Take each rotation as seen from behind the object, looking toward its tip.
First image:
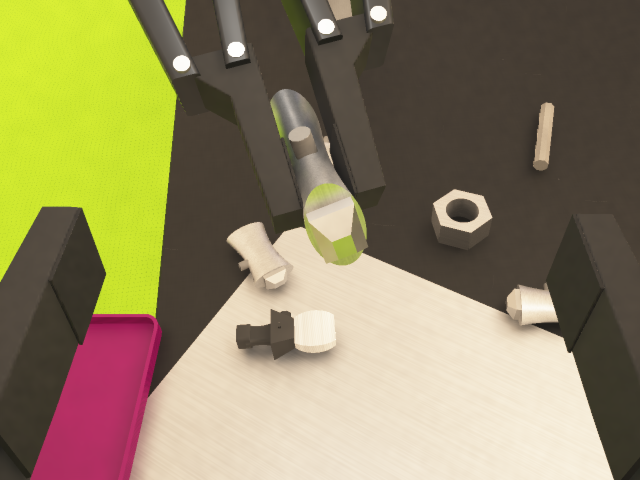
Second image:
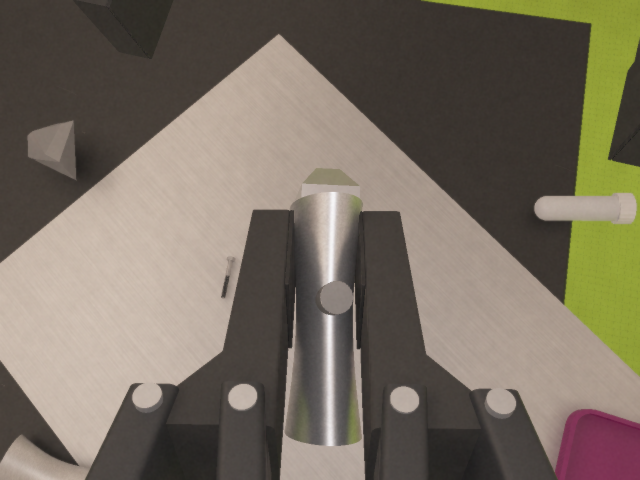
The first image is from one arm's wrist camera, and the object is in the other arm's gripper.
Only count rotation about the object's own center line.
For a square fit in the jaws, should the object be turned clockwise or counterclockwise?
Counterclockwise
